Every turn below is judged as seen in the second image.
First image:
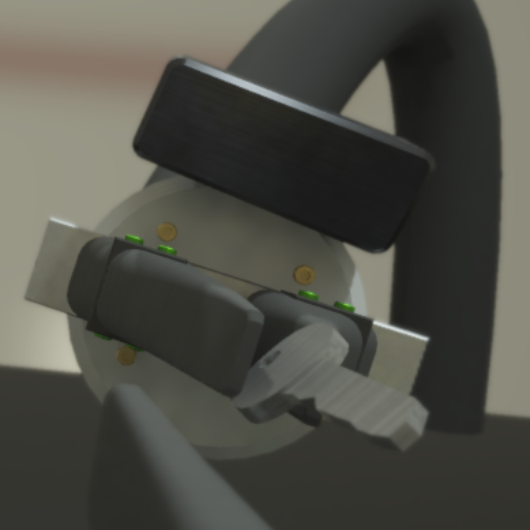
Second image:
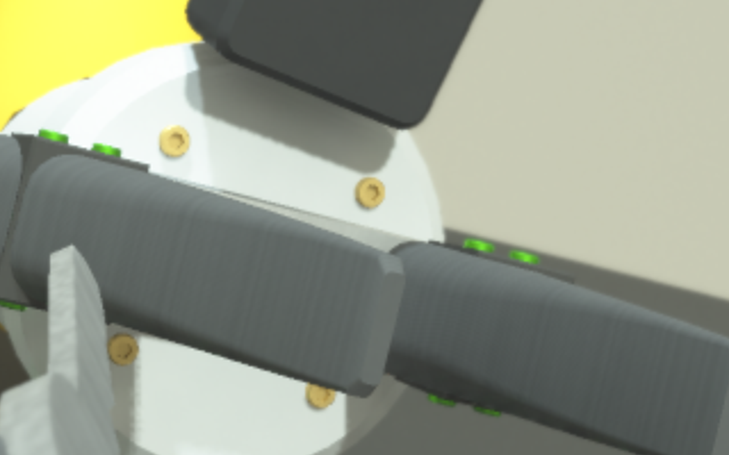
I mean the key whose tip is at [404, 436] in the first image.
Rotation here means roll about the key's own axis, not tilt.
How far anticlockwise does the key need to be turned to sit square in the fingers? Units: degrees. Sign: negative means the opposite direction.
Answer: -29
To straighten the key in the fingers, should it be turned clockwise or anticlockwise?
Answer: Clockwise
